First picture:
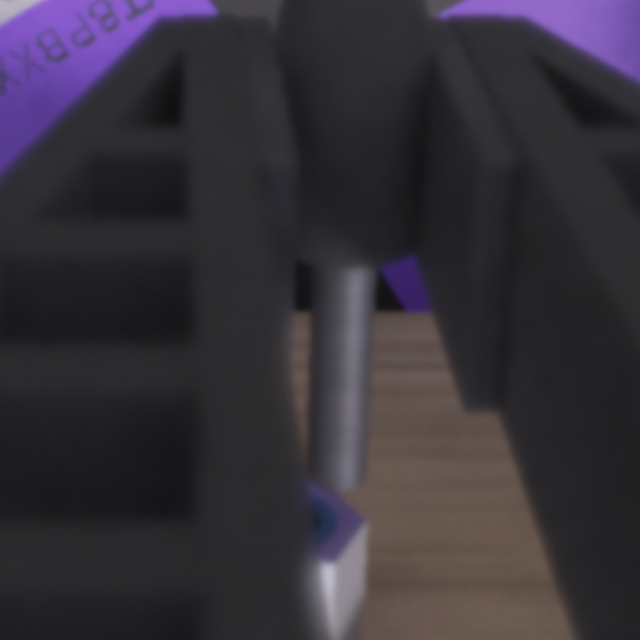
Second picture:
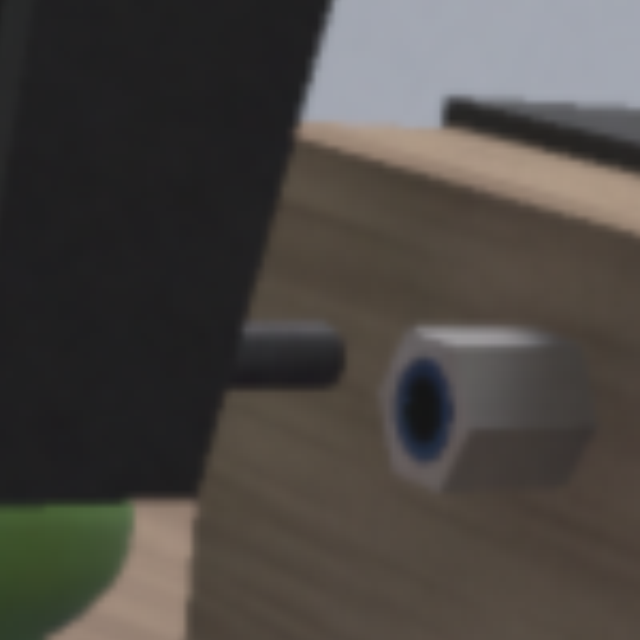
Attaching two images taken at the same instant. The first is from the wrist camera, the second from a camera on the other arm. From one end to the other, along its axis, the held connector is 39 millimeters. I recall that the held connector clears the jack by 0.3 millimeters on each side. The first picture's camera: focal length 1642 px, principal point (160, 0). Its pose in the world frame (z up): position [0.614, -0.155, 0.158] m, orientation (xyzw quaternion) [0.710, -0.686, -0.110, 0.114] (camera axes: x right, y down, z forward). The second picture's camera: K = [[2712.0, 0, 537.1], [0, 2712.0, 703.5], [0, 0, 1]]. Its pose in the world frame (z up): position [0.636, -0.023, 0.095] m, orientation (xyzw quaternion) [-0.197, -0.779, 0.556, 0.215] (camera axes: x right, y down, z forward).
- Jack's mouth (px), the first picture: (288, 520)
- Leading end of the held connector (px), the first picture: (335, 480)
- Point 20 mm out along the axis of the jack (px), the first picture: (295, 258)
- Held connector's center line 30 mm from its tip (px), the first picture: (352, 54)
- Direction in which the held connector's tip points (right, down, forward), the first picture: [0.00, 0.95, 0.31]
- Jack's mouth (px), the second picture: (423, 410)
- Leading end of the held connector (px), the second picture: (335, 356)
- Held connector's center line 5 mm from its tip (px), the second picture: (266, 357)
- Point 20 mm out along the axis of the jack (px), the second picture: (140, 415)
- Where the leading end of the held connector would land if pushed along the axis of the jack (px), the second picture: (404, 356)
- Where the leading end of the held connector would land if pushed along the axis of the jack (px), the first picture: (332, 546)
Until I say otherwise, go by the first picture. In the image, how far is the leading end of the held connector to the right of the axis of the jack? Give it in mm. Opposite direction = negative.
3.1
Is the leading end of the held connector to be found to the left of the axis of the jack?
No
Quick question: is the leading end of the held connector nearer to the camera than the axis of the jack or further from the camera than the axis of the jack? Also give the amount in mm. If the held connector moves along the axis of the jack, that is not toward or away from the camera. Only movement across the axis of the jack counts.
Nearer, 2.6 mm
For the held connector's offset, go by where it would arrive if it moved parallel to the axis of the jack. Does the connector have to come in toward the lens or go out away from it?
out
